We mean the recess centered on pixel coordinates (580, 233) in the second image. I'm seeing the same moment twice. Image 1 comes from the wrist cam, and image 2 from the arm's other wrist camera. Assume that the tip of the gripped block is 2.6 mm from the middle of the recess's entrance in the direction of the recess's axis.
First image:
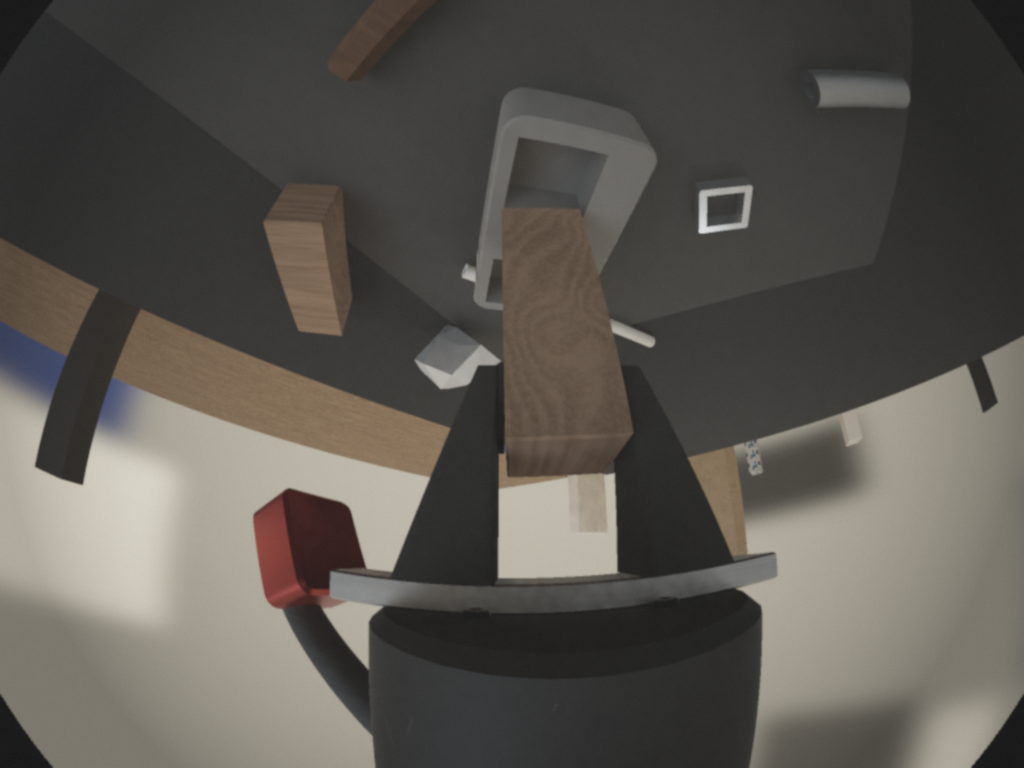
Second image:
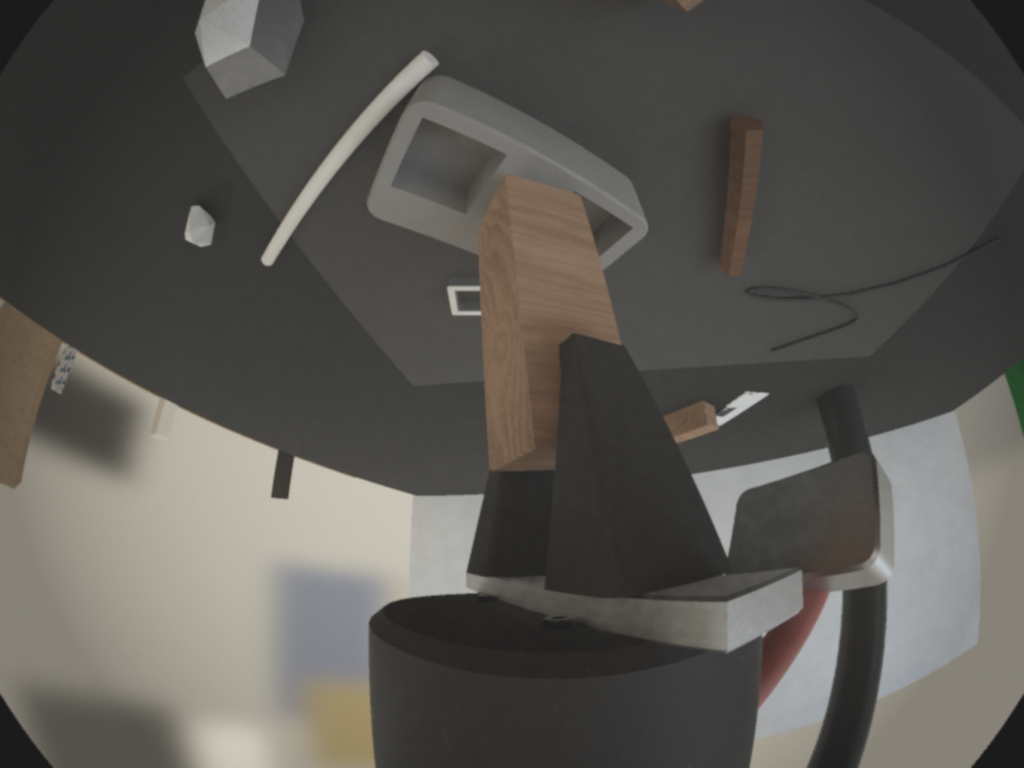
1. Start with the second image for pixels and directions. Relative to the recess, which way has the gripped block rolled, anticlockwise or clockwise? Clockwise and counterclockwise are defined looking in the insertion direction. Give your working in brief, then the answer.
Across its tip, its midline runs from (492, 202) to (560, 220)
Matched to the recess, that would run from (494, 198) to (556, 224)
So it's rolled about 10° anticlockwise
Answer: anticlockwise
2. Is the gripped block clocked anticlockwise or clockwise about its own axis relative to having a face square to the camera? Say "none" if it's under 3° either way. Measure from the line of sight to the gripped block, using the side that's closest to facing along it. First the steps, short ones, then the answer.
Across its tip, its midline runs from (492, 202) to (560, 220)
Square to the camera, that would run from (490, 217) to (564, 206)
So it's rolled about 30° clockwise
Answer: clockwise
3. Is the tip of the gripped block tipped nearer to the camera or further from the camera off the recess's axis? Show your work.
If it were straight, the gripped block would be seen about 38° from end-on
It's seen about 42° from end-on
Its tail end leans 42 - 38 = 4° further from the camera, so its tip points nearer to the camera
Answer: nearer
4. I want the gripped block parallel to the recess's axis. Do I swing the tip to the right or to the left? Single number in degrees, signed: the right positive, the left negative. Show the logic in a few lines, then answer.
Tip at (527, 211)
50 mm back along its center line: (548, 351)
If it were straight, that would be at (532, 345)
The difference has a component of 13.8 px to the right
At about 4.21 px/mm, that's 13.8 / 4.21 = 3.3 mm
Its tail end leans asin(3.3 / 50) = 4° that way, so its tip points to the left
Answer: 4
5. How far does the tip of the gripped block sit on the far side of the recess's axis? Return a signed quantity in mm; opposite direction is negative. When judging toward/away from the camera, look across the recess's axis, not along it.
-14.2
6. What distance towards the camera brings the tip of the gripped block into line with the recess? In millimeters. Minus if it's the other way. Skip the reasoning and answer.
-14.2
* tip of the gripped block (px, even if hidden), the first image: (539, 237)
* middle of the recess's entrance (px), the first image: (553, 181)
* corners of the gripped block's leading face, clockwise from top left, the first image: (503, 208), (577, 209), (569, 263), (504, 263)
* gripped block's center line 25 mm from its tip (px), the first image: (545, 288)
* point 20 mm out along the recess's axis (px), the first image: (559, 221)
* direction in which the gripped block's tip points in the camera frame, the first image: [-0.03, -0.86, 0.52]
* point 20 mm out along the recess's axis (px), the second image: (588, 275)
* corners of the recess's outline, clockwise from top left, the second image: (574, 190), (633, 227), (585, 269), (527, 241)
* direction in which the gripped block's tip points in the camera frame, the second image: [-0.08, -0.92, 0.38]
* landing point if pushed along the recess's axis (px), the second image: (527, 206)
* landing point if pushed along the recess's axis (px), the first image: (538, 232)
